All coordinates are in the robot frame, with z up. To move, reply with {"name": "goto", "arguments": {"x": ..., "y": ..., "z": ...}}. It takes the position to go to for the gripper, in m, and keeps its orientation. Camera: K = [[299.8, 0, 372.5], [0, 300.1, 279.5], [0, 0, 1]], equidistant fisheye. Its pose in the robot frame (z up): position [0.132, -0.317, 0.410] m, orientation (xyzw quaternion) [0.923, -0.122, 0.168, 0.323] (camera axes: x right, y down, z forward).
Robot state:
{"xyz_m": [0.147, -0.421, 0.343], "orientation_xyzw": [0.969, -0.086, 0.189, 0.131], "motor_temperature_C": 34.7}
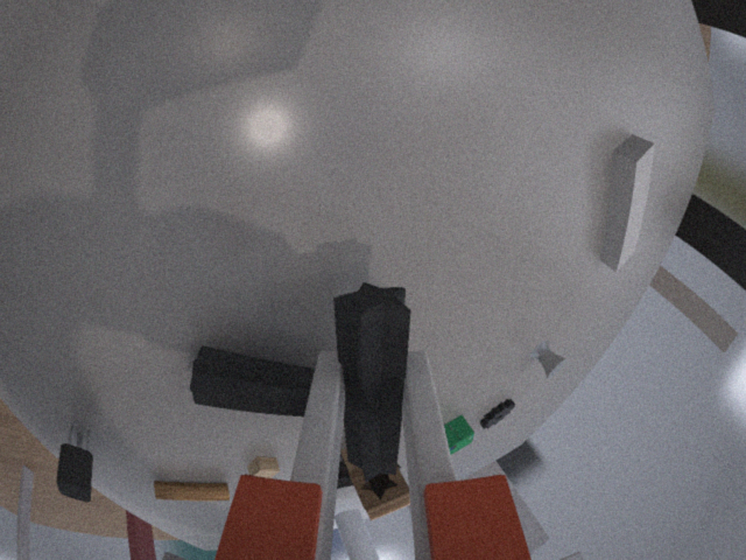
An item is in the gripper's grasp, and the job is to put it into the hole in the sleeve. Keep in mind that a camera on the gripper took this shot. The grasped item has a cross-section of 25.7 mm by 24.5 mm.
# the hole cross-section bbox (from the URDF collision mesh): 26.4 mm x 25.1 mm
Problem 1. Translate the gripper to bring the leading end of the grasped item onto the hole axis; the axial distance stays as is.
{"name": "goto", "arguments": {"x": 0.146, "y": -0.421, "z": 0.341}}

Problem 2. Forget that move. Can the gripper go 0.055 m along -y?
{"name": "goto", "arguments": {"x": 0.147, "y": -0.476, "z": 0.343}}
